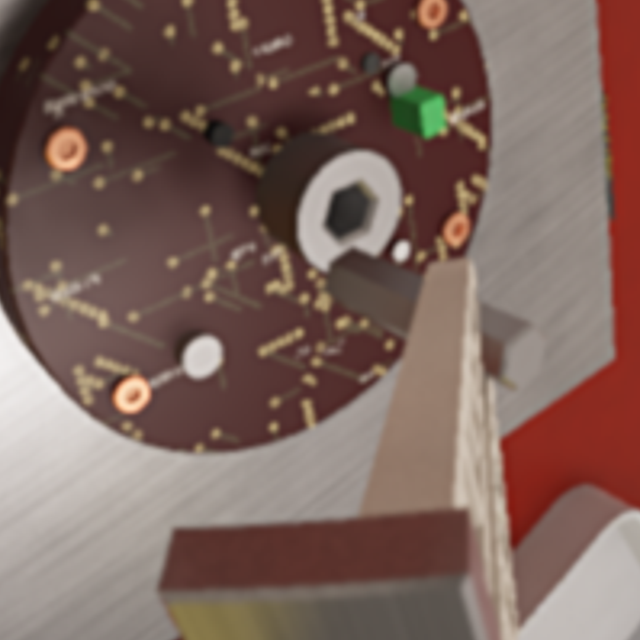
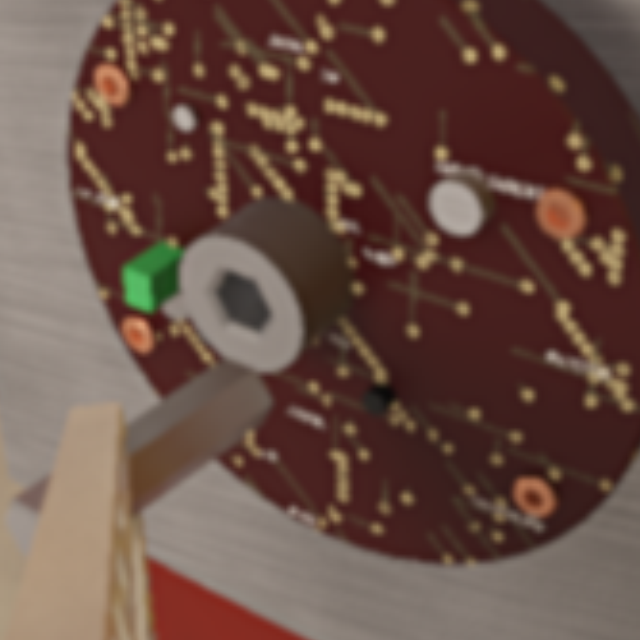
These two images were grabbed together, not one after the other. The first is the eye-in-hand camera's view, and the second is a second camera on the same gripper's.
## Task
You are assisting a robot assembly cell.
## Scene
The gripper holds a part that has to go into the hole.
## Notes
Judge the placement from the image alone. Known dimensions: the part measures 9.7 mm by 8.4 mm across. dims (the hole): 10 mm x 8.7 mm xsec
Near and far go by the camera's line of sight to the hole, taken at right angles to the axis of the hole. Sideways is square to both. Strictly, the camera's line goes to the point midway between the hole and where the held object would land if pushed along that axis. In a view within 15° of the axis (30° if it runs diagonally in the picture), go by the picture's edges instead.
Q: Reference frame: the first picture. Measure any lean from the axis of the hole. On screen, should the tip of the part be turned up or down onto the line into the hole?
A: up
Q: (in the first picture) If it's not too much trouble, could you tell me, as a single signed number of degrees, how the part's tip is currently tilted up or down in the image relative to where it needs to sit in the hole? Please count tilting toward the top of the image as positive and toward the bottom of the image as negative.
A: -3°
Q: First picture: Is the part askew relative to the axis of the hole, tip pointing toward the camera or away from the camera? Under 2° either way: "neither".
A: Toward
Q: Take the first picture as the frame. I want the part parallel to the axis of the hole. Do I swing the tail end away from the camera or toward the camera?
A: Toward
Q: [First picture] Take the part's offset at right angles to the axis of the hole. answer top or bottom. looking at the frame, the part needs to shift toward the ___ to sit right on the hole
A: top
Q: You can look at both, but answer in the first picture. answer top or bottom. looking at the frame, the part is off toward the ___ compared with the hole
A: bottom
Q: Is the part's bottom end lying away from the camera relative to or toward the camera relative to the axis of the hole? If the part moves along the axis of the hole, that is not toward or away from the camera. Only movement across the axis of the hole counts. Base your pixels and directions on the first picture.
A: Toward
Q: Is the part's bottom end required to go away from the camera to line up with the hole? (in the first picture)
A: Yes
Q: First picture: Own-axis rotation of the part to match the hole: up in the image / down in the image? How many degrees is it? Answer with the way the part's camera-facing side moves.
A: Up, 5°
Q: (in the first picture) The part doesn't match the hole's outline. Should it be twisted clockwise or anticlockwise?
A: clockwise
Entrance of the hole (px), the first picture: [351, 212]
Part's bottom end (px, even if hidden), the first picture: [344, 274]
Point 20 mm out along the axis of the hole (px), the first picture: [431, 253]
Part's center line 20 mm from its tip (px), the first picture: [440, 320]
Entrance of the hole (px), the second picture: [239, 305]
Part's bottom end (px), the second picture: [247, 388]
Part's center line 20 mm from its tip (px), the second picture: [130, 469]
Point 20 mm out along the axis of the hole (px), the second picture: [141, 379]
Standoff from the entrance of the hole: 14.3 mm
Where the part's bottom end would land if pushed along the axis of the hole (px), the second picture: [313, 332]
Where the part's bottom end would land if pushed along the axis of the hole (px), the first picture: [290, 243]
